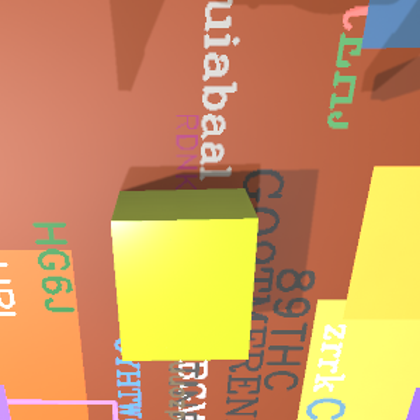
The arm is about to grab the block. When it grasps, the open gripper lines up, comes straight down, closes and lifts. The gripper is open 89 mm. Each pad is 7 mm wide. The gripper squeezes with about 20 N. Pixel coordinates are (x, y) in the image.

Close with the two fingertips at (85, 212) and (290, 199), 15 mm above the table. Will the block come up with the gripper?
Yes.
